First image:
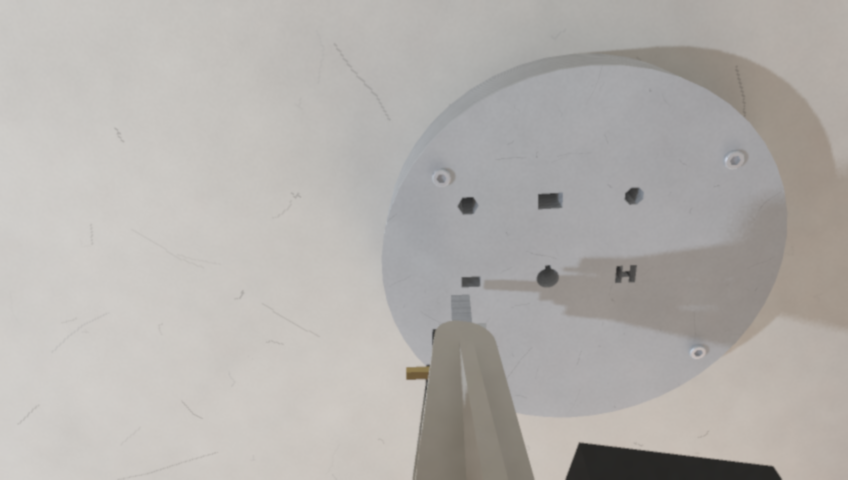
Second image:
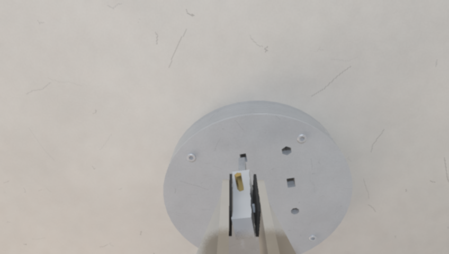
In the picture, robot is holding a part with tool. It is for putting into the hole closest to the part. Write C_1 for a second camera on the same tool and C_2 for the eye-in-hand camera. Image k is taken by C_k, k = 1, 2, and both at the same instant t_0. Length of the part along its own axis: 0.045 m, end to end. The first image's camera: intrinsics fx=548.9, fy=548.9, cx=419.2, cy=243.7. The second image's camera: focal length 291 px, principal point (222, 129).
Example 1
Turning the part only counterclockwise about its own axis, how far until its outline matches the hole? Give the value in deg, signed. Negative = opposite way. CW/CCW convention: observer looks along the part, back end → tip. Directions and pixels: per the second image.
2
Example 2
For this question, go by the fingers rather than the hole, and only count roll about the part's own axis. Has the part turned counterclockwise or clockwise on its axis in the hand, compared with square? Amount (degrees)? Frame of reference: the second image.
11° counterclockwise
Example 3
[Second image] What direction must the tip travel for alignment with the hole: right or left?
Right
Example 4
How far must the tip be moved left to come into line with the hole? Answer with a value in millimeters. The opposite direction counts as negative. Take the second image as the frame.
-0.7
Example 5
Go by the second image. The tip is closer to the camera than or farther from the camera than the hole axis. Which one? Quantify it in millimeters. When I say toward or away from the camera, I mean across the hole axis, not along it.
3.3 mm closer
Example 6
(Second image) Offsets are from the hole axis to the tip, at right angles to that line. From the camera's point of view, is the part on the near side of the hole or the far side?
The near side.
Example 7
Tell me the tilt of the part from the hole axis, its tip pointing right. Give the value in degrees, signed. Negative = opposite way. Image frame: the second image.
1
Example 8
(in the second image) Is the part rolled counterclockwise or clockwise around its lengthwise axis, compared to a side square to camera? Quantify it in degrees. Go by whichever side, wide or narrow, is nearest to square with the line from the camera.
Unclear from this view: probably between 5° counterclockwise and 35° counterclockwise. A closer look or another angle would help.
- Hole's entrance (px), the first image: (471, 281)
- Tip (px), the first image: (460, 299)
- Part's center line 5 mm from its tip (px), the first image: (460, 310)
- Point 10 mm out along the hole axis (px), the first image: (473, 301)
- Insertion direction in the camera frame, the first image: [0.03, -0.45, 0.89]
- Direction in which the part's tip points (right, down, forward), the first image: [0.03, -0.47, 0.88]
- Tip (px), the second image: (242, 161)
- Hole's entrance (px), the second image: (243, 158)
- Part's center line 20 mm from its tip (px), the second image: (242, 186)
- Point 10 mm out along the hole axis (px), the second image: (244, 168)
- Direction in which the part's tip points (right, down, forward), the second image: [0.05, -0.46, 0.89]
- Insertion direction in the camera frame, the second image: [0.03, -0.45, 0.89]
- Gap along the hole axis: 8.1 mm
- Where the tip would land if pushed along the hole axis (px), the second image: (241, 152)
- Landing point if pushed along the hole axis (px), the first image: (459, 283)
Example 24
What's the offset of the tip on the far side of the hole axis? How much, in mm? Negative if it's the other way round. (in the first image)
0.2
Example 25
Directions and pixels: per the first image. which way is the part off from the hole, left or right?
left
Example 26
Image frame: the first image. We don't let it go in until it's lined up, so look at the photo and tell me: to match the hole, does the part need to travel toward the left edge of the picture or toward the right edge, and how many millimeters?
Toward the right edge, 3.3 mm
